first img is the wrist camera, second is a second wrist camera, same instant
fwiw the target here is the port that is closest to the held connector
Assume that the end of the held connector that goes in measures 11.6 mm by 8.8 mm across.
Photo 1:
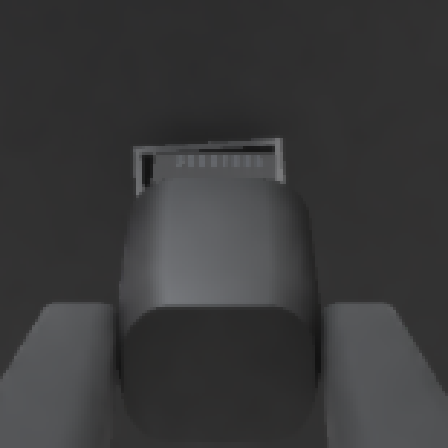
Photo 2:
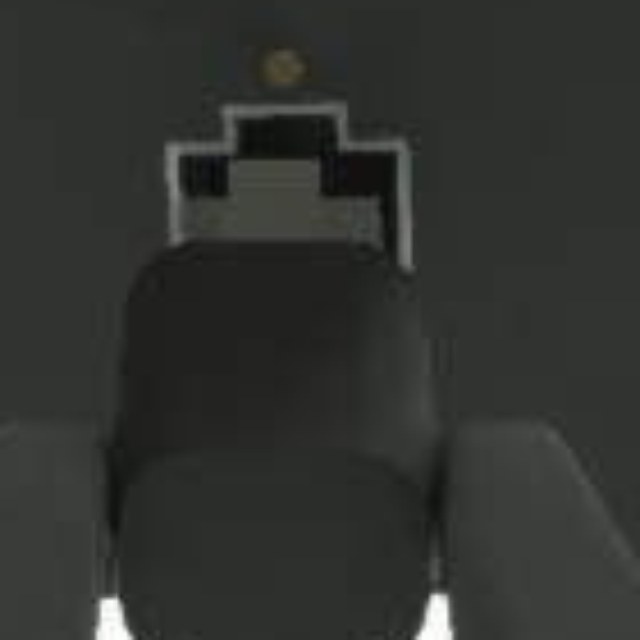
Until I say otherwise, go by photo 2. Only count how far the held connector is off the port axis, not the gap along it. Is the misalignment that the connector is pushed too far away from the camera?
Yes

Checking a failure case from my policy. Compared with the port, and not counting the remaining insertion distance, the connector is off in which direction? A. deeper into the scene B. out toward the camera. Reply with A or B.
A

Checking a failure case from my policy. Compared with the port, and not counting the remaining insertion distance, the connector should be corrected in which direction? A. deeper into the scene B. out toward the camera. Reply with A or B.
B

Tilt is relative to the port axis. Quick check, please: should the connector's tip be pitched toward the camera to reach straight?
Yes

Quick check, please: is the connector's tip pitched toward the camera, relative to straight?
No

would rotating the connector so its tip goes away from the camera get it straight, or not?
no

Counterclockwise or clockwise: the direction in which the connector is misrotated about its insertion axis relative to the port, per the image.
clockwise

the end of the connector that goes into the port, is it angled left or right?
left
